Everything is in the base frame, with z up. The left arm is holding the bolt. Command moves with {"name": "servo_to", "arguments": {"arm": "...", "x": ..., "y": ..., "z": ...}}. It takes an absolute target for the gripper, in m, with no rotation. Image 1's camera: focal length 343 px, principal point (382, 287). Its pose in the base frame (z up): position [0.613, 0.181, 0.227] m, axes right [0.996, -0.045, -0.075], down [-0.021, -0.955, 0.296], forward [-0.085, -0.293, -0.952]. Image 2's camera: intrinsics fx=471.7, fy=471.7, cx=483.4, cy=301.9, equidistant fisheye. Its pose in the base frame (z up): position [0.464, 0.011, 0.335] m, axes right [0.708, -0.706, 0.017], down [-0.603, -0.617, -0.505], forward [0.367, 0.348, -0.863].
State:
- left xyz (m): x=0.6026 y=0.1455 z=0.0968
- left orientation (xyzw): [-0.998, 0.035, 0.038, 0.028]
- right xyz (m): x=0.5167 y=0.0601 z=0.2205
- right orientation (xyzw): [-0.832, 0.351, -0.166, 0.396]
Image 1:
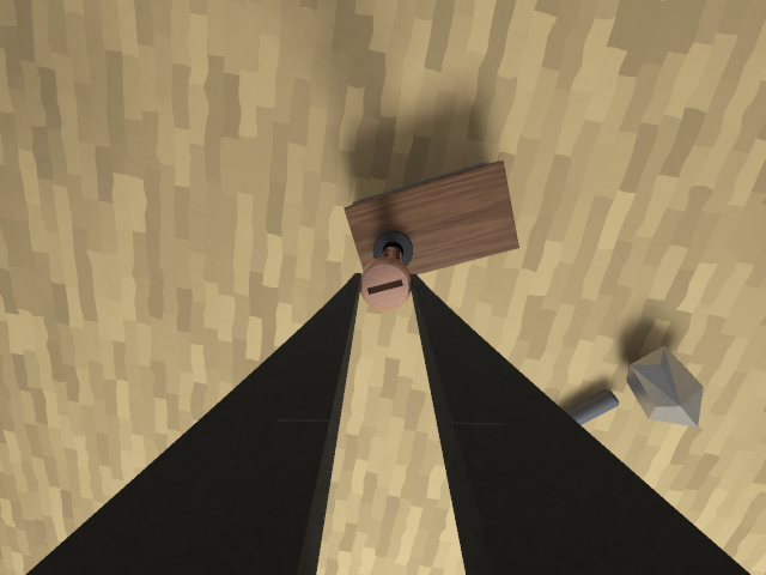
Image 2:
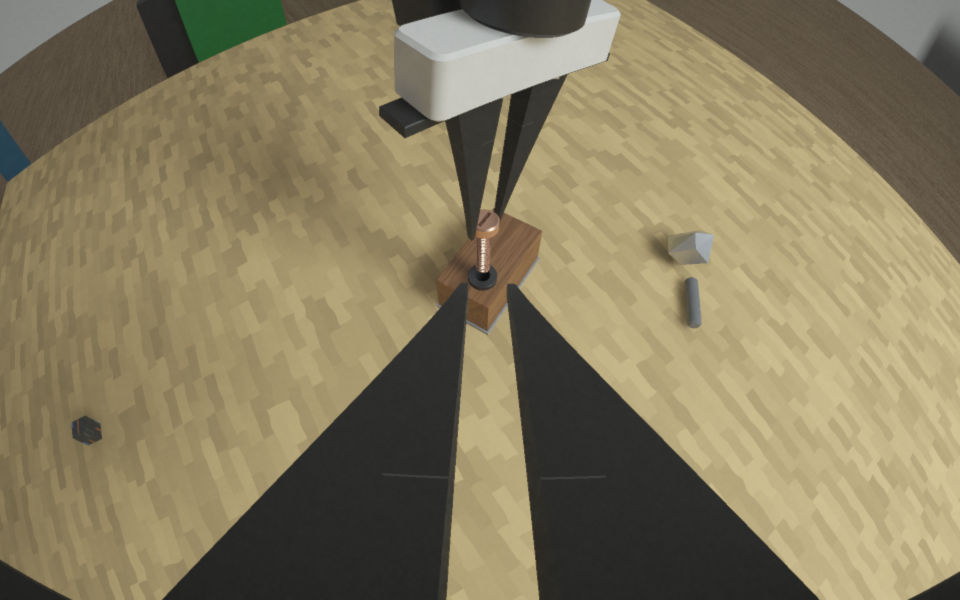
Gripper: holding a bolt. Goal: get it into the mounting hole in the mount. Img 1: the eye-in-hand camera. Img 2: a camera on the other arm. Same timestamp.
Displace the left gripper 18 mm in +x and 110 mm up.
{"name": "servo_to", "arguments": {"arm": "left", "x": 0.6206, "y": 0.1455, "z": 0.2068}}
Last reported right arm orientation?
[-0.832, 0.351, -0.166, 0.396]
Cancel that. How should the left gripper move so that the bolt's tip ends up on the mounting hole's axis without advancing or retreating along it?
{"name": "servo_to", "arguments": {"arm": "left", "x": 0.6024, "y": 0.1455, "z": 0.0968}}
